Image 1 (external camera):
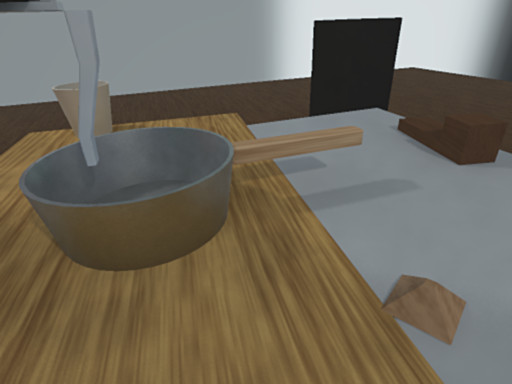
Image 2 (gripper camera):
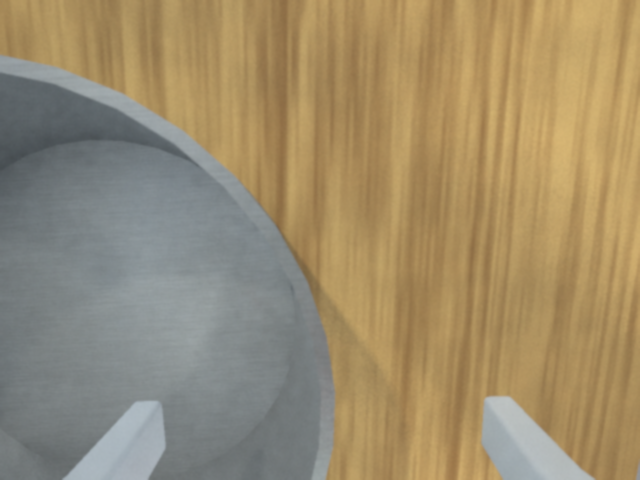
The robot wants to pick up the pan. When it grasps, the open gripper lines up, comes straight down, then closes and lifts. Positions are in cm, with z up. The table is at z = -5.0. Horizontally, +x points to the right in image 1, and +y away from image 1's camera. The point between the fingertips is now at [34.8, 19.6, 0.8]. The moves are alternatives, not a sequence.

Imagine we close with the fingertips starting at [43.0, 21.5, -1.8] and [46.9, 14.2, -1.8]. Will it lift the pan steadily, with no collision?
No.

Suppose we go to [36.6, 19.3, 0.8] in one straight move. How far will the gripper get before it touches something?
All the way
